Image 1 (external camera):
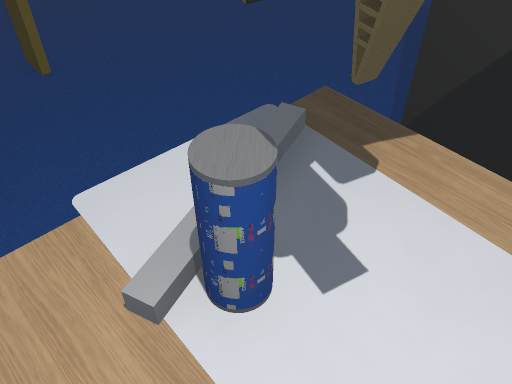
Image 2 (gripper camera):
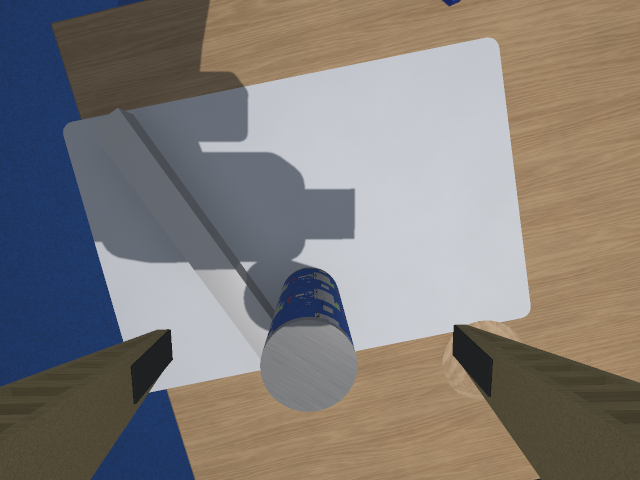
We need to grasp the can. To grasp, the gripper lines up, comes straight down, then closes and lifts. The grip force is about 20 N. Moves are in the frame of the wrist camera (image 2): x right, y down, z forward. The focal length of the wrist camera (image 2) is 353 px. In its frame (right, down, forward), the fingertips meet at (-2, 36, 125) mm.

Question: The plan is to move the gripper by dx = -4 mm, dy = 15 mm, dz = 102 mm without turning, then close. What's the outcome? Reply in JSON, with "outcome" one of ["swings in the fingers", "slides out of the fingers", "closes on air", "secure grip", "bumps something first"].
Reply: {"outcome": "secure grip"}
